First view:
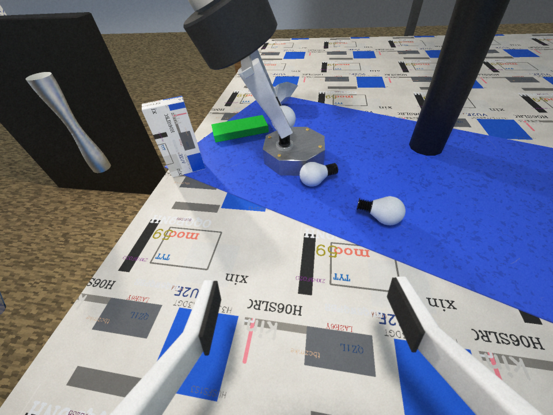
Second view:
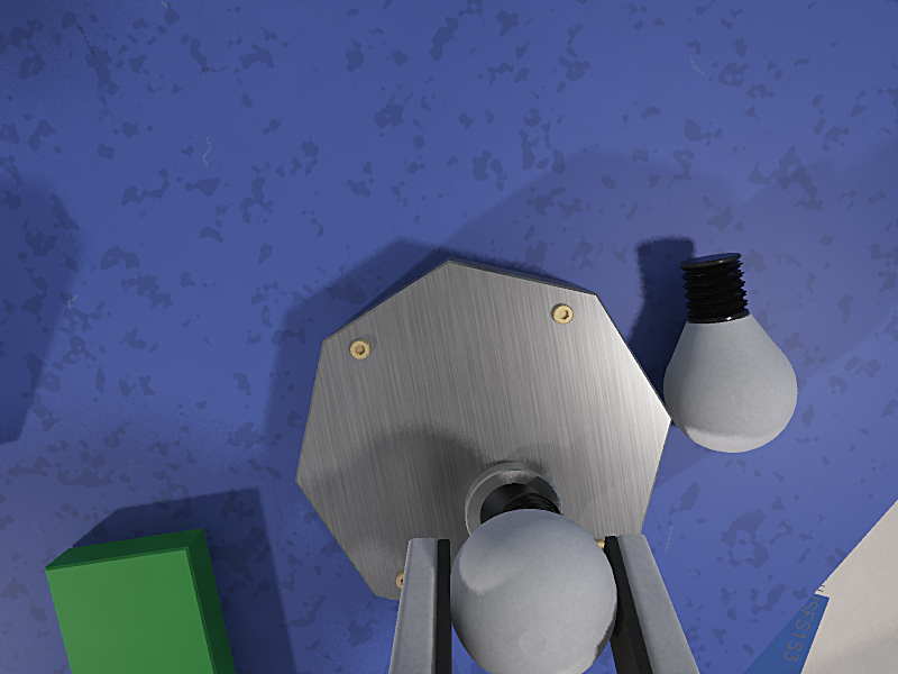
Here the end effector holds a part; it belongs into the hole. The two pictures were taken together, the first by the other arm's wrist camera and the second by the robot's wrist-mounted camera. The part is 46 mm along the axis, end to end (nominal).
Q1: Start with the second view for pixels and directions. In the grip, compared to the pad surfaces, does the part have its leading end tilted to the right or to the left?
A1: Right
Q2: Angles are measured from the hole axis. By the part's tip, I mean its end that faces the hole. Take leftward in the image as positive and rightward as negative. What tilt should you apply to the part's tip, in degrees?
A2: 6°
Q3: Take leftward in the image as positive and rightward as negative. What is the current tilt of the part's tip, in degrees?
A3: -6°
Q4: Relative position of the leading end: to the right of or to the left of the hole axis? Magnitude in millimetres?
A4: Right, 3.2 mm
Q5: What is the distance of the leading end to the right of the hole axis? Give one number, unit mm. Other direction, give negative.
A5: 3.2
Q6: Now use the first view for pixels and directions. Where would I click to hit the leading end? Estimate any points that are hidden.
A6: (284, 142)
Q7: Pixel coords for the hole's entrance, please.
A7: (284, 143)
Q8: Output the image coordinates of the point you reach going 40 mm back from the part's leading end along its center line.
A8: (282, 111)
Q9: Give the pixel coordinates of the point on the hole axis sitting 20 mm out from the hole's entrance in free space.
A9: (284, 129)
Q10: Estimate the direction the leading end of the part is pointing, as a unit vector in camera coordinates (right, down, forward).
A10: [0.08, 0.75, 0.66]
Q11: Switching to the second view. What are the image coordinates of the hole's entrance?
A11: (514, 516)
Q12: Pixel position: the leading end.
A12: (530, 521)
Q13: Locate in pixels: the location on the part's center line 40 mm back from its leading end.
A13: (531, 621)
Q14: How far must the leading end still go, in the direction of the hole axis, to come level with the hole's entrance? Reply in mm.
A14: 2.6 mm
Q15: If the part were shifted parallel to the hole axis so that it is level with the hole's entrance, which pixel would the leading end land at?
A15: (529, 516)
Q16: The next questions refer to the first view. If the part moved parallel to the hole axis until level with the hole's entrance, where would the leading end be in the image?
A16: (284, 144)
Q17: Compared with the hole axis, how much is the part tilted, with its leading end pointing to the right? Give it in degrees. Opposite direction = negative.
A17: 1
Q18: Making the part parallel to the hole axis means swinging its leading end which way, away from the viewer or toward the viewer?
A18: Away
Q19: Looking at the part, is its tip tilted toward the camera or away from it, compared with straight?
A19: toward
